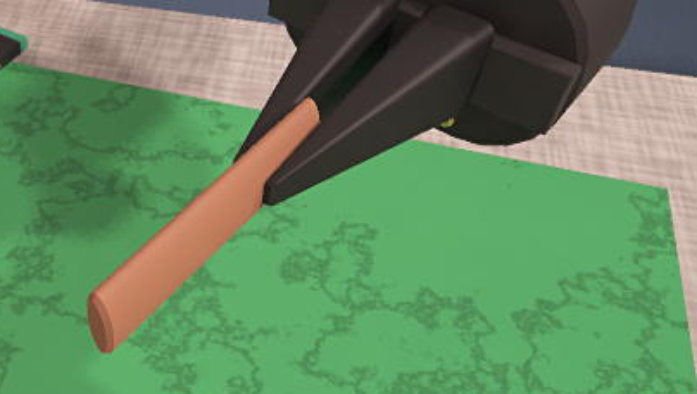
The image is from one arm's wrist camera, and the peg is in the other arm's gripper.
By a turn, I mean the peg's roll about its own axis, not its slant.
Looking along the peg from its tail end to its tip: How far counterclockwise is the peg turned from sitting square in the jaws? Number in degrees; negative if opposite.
-6

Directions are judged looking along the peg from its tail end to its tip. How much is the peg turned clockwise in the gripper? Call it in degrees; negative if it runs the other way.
6

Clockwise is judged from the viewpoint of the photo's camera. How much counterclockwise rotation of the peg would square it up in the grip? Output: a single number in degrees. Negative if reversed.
-6

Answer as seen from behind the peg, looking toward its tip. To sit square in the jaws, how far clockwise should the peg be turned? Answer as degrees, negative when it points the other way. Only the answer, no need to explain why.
-6
